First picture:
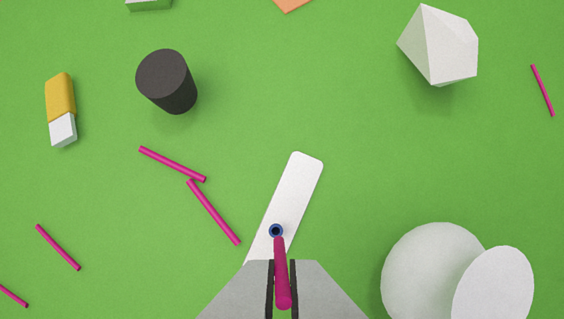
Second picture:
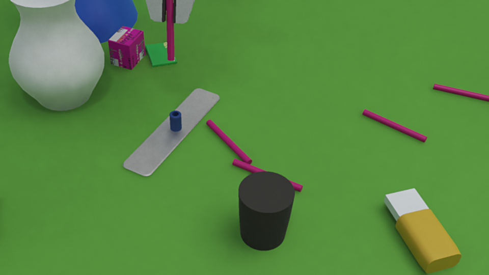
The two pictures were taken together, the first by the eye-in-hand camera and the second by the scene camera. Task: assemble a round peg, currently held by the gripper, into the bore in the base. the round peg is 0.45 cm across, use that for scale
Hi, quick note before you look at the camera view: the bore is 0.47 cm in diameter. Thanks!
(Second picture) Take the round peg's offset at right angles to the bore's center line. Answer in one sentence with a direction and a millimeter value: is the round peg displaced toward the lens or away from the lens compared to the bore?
It is displaced 2 mm away from the lens.
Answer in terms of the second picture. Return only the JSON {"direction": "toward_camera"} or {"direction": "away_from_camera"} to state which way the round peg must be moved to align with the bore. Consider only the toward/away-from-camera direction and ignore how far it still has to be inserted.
{"direction": "toward_camera"}
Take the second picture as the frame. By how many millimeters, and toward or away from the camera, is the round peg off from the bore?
2 mm away from the camera.
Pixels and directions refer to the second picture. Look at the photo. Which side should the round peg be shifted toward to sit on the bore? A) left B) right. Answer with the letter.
B
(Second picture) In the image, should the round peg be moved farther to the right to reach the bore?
Yes
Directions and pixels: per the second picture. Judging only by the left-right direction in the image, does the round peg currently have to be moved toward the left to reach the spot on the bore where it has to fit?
No
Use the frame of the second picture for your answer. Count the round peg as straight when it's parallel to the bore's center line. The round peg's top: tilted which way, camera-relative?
Away from the camera.
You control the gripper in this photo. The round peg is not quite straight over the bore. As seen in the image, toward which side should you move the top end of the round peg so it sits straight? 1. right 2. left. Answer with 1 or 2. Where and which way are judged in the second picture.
2
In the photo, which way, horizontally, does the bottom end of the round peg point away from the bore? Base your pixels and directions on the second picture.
Left
